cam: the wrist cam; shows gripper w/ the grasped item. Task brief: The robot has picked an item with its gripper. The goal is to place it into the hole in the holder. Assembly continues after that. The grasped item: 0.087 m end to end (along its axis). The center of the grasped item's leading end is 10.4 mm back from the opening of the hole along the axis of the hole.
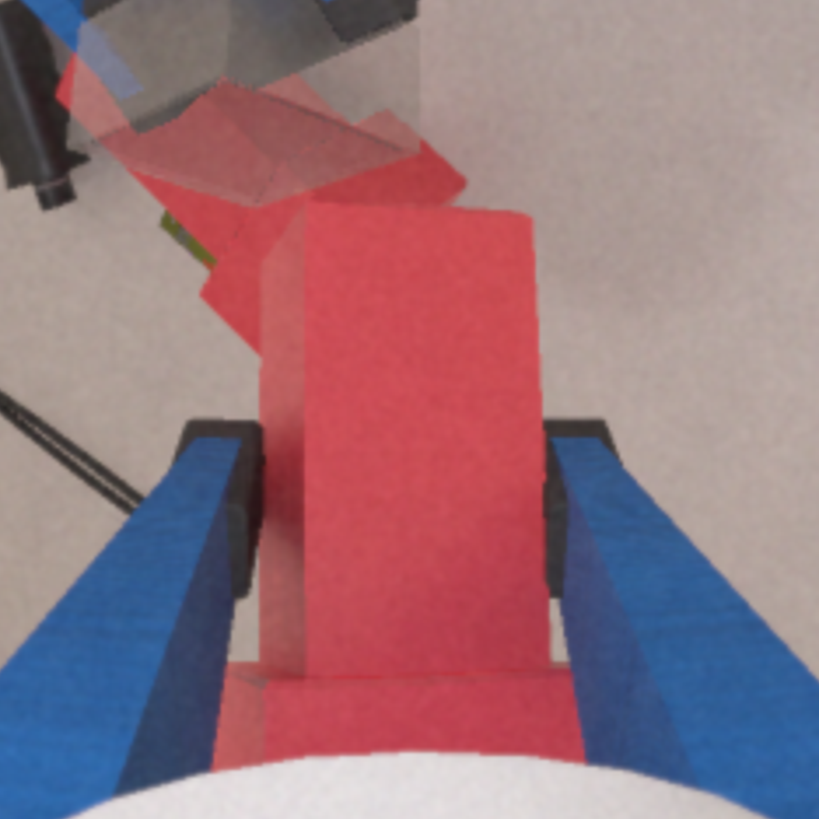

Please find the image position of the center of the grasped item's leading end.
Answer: (389, 234)
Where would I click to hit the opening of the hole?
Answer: (241, 151)
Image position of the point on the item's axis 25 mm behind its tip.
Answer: (392, 410)
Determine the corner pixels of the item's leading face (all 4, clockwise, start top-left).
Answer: (312, 195), (520, 211), (452, 266), (270, 255)
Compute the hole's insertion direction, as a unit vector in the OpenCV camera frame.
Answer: [0.00, -0.92, 0.39]
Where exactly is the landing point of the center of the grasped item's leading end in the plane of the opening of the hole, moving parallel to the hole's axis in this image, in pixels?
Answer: (389, 166)
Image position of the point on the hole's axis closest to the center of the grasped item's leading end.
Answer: (238, 221)
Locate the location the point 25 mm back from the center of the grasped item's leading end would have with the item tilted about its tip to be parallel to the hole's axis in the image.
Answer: (389, 409)
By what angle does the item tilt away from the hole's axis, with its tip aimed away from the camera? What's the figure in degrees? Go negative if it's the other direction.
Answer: -1
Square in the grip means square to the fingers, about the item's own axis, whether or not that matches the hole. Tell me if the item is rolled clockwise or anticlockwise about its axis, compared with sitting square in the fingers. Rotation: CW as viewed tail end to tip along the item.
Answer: Clockwise
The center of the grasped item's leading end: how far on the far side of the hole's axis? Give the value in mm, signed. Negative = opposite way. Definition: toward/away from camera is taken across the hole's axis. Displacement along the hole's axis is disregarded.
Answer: 4.8
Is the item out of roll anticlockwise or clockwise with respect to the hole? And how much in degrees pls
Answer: 31° anticlockwise
